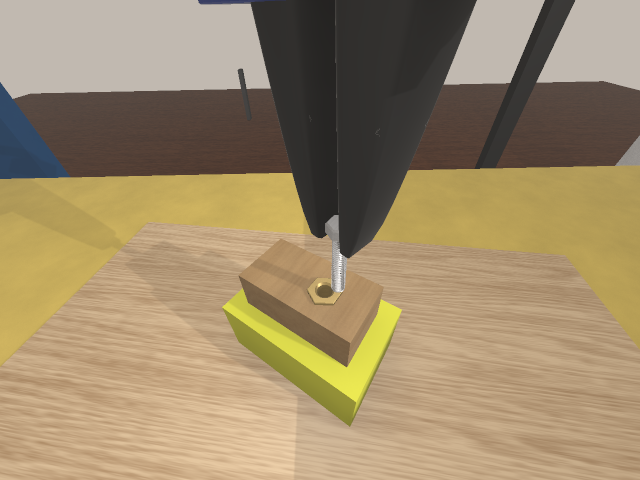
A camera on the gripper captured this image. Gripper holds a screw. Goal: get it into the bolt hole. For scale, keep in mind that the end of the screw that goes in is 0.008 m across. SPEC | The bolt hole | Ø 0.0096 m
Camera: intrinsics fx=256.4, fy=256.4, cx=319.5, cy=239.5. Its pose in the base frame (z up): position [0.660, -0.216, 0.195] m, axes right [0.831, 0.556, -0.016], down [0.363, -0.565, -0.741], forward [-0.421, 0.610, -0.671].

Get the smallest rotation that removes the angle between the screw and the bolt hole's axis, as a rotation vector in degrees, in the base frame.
[0, 0, 0]
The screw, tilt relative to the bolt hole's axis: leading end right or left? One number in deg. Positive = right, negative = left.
0
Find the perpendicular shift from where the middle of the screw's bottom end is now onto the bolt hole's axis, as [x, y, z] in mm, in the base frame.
[-8.7, -0.9, 0.0]
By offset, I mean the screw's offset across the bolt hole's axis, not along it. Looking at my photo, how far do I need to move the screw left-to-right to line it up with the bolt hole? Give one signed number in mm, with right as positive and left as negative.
-8 mm
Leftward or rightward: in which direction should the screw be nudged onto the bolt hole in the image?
Leftward
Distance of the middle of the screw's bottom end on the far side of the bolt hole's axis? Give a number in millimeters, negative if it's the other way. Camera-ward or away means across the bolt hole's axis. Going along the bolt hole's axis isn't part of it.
-4
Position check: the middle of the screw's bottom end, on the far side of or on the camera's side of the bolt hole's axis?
Camera's side
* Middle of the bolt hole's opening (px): (324, 289)
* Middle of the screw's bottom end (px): (338, 287)
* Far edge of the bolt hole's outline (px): (324, 283)
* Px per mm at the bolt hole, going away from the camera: 1.3
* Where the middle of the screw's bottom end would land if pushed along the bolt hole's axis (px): (337, 295)
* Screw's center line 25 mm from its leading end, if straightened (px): (339, 257)
